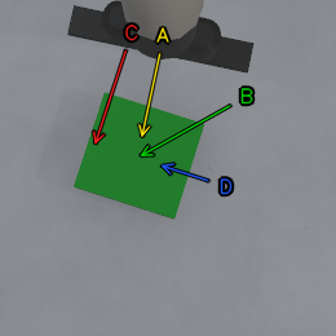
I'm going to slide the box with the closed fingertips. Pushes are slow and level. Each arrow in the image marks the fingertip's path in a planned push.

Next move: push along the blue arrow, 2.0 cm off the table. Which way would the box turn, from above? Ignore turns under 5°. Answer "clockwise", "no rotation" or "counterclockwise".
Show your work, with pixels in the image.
The push goes from [208, 180] to [162, 166].
In the image, it goes mostly left.
The center of mass is at [139, 156].
The push's line passes through the center of mass.
Pushing left, through the center of mass, slides it with almost no turn.
Answer: no rotation
